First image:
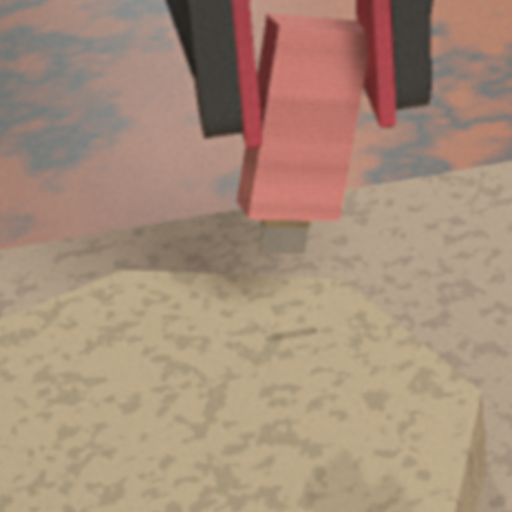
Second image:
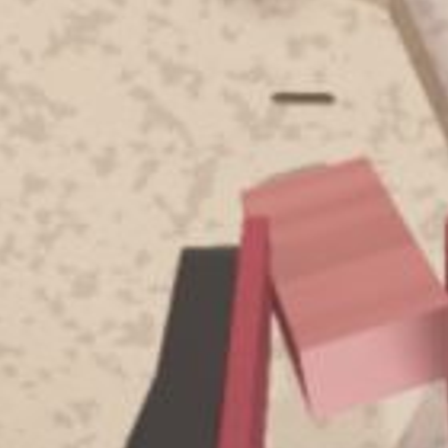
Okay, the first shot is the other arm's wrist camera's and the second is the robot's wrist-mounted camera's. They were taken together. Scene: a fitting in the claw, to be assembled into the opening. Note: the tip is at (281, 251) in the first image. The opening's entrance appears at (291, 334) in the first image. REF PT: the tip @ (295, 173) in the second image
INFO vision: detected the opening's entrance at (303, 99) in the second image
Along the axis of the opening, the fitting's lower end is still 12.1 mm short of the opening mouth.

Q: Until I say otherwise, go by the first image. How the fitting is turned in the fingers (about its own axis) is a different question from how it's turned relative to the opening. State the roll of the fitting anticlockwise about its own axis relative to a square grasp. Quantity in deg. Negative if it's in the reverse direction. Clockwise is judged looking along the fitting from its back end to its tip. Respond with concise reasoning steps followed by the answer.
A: Across its tip, its midline runs from (257, 251) to (304, 252)
Square in the fingers, that would run from (256, 249) to (305, 253)
So it's rolled about 9° anticlockwise
=> 9
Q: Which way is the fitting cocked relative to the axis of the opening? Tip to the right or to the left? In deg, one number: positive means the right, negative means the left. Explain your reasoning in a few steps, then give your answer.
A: Tip at (281, 251)
20 mm back along its center line: (307, 95)
If it were straight, that would be at (263, 106)
The difference has a component of 45.4 px to the right
At about 8.52 px/mm, that's 45.4 / 8.52 = 5.3 mm
Its back end leans asin(5.3 / 20) = 15° that way, so its tip points to the left
=> -15
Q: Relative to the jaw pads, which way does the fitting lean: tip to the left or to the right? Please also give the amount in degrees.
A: left, 15°
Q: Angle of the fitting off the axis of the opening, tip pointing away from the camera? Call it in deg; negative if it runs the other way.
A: -10
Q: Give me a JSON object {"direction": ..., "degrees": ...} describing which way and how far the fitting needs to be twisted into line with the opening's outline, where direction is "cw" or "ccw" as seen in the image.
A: {"direction": "cw", "degrees": 9}
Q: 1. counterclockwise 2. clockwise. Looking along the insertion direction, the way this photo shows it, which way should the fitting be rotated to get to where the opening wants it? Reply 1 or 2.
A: 2
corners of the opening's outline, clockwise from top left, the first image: (264, 336), (315, 326), (317, 333), (266, 342)
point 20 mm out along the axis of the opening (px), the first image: (274, 196)
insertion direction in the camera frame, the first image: [0.06, 0.92, 0.40]
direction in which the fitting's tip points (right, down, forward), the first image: [-0.18, 0.97, 0.19]
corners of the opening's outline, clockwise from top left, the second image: (271, 92), (335, 93), (335, 106), (271, 105)
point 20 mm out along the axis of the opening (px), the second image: (289, 231)
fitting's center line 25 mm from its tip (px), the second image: (368, 330)
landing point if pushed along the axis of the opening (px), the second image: (303, 98)
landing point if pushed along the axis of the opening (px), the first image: (291, 334)
